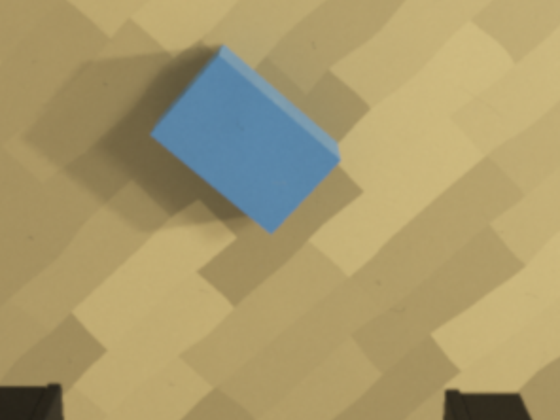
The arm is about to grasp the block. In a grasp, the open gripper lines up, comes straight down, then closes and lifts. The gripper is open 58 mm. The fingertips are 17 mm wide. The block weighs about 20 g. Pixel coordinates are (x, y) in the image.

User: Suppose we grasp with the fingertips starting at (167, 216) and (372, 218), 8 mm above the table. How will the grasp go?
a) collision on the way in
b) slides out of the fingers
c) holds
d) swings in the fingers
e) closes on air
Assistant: b
